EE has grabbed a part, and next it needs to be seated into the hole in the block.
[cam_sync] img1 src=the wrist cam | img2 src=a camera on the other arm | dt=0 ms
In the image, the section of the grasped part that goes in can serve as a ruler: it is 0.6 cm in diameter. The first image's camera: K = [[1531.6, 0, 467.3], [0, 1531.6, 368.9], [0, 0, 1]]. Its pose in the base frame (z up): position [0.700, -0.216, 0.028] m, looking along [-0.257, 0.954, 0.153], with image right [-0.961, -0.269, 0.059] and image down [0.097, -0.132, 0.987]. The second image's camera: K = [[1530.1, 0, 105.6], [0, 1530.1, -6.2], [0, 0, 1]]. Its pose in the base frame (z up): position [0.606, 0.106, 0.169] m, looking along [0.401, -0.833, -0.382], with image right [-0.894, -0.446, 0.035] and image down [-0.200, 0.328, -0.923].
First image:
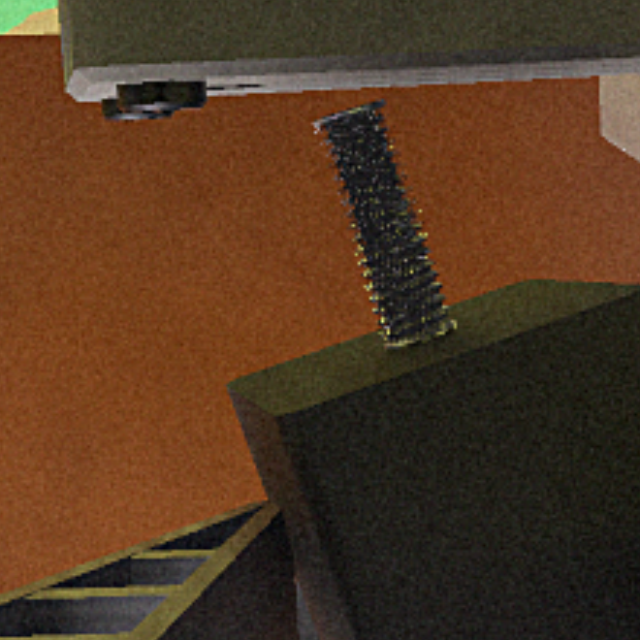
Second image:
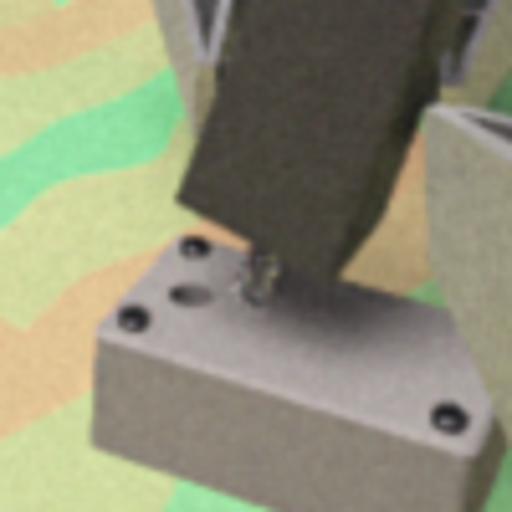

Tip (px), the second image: (248, 295)
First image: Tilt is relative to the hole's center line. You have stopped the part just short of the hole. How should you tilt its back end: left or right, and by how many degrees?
Left, 14°
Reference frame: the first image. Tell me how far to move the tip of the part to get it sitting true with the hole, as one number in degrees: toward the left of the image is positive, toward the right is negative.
-14°
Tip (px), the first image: (348, 109)
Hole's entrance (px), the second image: (191, 295)
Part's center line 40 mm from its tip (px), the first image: (502, 598)
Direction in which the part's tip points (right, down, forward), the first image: [-0.29, -0.94, -0.16]
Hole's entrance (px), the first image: (216, 87)
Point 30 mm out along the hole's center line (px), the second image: (201, 137)
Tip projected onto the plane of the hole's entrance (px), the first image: (346, 80)
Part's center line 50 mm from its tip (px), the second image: (346, 39)
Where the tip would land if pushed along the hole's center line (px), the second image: (247, 306)
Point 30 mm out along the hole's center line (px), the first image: (248, 481)
